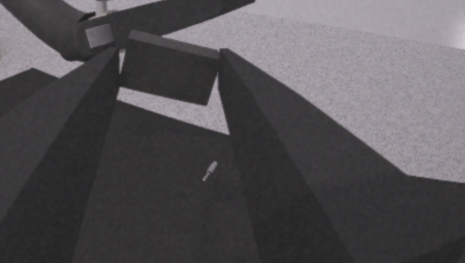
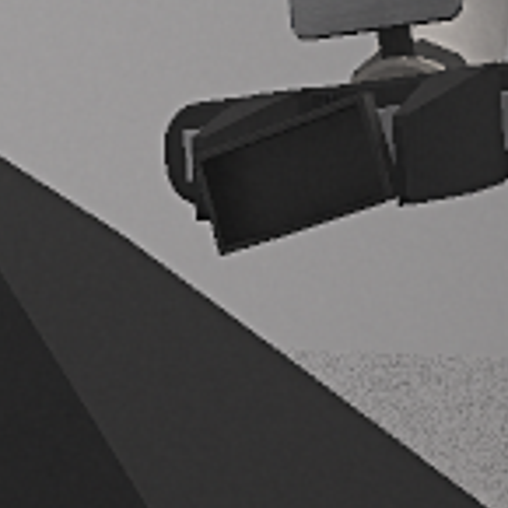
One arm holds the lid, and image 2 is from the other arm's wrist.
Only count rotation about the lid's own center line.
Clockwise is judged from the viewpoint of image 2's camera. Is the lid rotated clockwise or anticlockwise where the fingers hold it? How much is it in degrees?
13 deg anticlockwise
